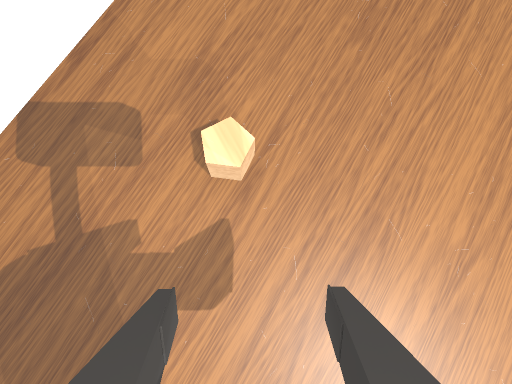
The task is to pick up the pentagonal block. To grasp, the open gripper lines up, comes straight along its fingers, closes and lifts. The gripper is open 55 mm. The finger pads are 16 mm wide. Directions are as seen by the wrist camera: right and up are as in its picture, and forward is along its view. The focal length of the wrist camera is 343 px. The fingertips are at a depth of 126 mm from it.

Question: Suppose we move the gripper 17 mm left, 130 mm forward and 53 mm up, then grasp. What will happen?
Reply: It's held firmly, and lifts cleanly.

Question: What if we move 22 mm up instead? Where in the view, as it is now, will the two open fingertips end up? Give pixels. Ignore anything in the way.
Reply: (176, 244) and (326, 242)

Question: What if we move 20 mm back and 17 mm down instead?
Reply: (161, 380) and (339, 376)
